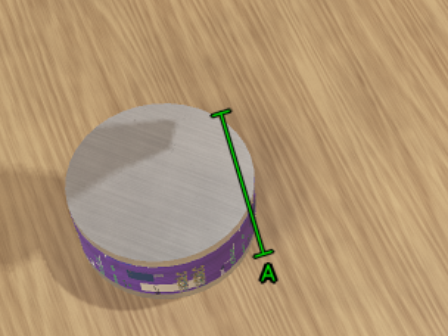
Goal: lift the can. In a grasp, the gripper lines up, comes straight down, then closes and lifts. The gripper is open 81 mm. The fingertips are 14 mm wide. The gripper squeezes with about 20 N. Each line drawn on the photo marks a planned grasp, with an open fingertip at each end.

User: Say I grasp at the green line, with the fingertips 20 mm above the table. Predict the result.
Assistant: It slips out as the fingers close.
